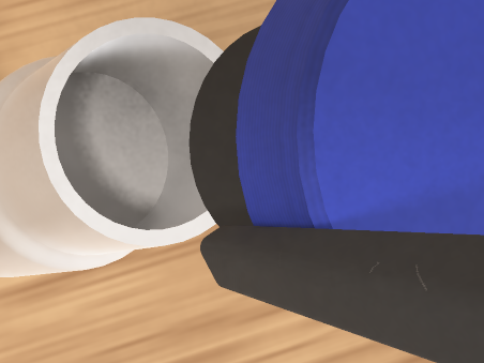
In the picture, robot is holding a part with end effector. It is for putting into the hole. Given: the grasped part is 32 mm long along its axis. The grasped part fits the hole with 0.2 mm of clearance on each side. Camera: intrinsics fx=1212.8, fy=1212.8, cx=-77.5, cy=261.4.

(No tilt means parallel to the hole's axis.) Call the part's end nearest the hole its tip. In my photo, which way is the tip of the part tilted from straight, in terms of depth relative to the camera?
Toward the camera

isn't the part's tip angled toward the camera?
yes

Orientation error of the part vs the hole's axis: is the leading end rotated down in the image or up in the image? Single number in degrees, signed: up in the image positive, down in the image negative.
7.5

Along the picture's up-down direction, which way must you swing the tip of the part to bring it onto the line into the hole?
Downward

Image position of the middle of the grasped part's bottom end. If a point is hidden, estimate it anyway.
[297, 141]

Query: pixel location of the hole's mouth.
[149, 131]

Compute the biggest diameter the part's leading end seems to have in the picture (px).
243 px

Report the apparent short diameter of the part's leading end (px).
209 px

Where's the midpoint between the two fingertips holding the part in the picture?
[387, 137]

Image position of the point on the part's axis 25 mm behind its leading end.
[449, 132]

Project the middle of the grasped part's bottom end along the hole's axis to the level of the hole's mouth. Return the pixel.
[155, 181]
